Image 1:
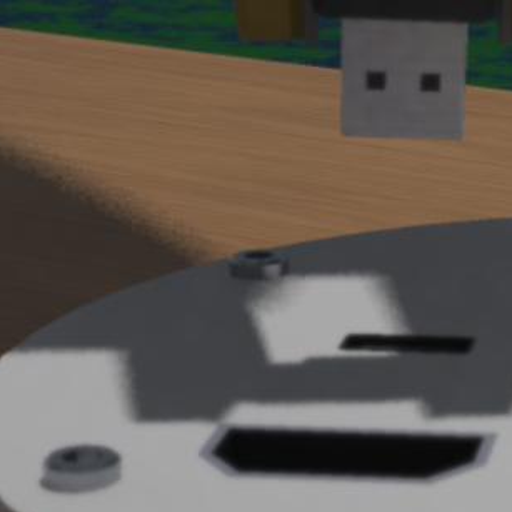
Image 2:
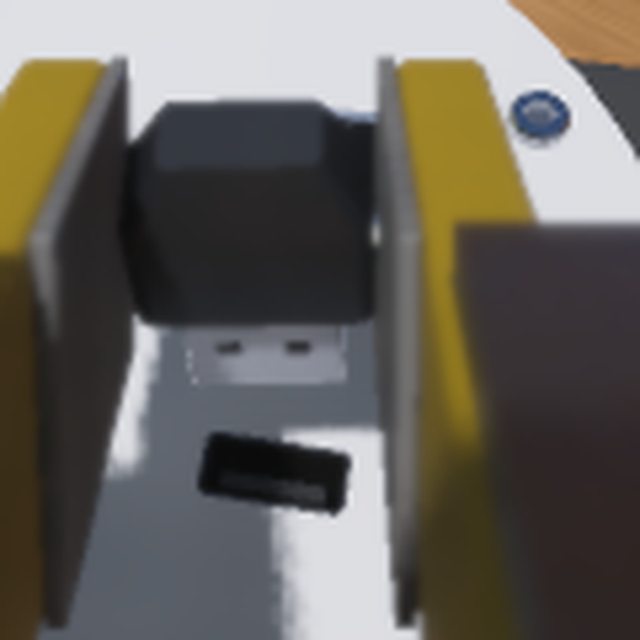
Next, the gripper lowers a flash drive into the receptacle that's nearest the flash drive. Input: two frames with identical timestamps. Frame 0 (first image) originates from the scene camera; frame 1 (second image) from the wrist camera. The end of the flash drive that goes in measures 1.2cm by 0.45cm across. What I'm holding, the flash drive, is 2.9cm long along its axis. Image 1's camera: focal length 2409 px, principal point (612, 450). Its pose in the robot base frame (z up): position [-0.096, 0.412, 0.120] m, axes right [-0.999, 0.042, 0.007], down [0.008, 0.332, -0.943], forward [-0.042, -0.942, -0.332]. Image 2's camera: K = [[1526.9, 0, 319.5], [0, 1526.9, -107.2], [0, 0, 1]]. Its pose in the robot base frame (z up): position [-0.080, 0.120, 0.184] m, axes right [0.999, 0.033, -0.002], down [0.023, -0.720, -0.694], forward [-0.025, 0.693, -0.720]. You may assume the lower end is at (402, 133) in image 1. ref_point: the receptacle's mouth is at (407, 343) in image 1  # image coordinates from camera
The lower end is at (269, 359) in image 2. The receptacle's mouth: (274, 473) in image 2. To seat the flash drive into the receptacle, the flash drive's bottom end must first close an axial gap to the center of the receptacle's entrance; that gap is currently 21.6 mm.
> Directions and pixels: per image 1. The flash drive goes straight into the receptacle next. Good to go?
Not yet. Swing the flash drive's upper end 3° to the left and 2° further from the camera, pivoting on its lower end. Roll it 9° clockwise, as seen from its upper end. Then slide it straight in.

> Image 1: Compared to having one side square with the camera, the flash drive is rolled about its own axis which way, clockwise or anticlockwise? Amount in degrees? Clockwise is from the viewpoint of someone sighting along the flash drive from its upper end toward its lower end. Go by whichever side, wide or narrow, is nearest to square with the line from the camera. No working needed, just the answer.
0°
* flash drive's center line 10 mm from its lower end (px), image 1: (404, 32)
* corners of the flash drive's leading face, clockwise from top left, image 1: (341, 125), (462, 129), (463, 141), (340, 137)
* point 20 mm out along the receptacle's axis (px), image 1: (403, 149)
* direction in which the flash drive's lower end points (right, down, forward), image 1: [-0.05, 0.93, 0.37]
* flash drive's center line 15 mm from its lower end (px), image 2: (255, 254)
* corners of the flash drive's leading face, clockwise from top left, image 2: (196, 335), (344, 332), (344, 383), (193, 387)
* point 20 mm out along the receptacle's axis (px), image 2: (268, 368)
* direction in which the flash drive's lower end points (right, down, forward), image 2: [0.05, 0.72, 0.69]
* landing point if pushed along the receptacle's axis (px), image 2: (275, 473)
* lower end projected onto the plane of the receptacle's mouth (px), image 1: (406, 343)
